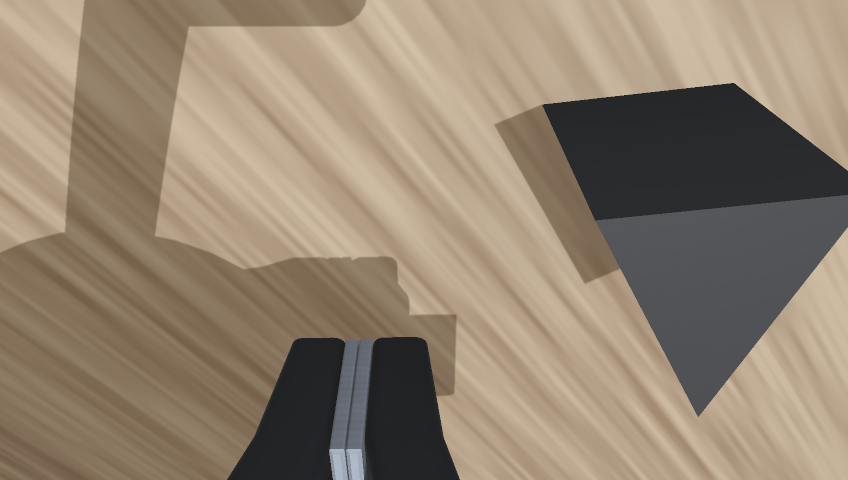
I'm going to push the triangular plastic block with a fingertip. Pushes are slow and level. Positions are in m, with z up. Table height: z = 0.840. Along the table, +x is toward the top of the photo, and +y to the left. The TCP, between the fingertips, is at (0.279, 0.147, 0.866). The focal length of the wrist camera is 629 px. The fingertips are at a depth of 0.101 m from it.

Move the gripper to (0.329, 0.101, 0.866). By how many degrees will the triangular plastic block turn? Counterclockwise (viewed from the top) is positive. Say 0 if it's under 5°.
-45

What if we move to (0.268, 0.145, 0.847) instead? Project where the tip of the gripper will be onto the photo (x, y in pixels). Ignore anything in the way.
(383, 363)

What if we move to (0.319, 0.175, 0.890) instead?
(19, 277)

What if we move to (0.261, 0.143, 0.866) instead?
(389, 465)

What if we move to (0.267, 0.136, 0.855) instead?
(431, 391)
